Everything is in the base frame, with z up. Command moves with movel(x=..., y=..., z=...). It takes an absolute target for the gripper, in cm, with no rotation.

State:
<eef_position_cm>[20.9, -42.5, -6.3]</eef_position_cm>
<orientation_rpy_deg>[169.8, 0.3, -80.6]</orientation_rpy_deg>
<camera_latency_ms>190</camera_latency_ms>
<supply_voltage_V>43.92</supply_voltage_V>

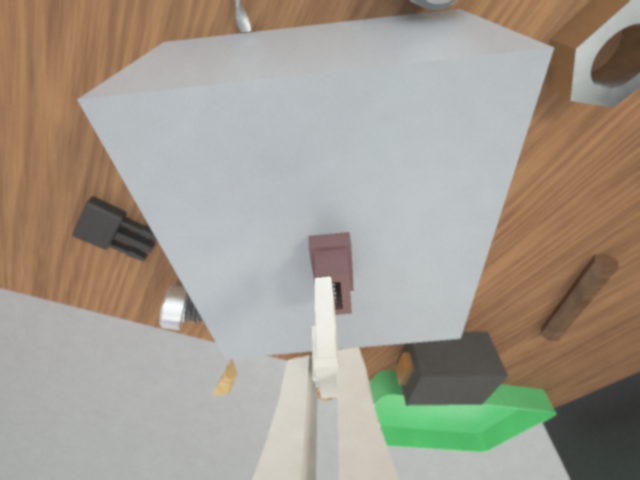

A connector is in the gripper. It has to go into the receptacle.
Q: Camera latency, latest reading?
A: 190 ms

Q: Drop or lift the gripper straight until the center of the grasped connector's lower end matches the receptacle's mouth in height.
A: movel(x=20.9, y=-42.5, z=-7.1)

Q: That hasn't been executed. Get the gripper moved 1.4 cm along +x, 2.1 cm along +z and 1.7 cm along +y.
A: movel(x=22.3, y=-40.8, z=-4.2)
